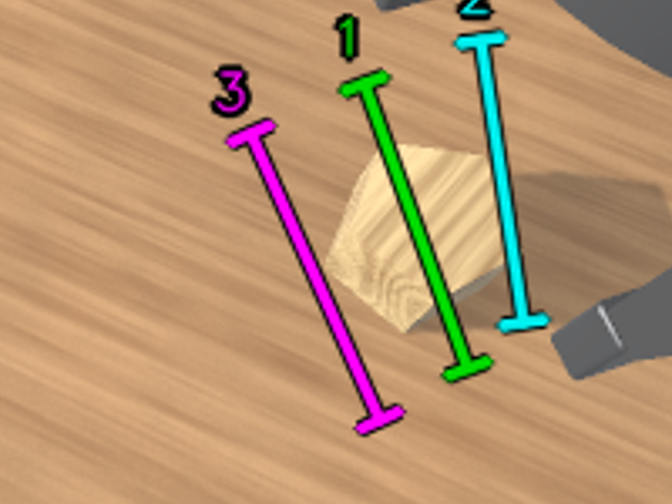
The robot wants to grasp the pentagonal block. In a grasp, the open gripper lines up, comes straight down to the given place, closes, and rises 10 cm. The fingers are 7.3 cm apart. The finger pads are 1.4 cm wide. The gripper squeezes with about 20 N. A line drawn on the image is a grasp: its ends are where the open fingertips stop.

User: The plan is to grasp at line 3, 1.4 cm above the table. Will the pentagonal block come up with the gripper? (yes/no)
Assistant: no
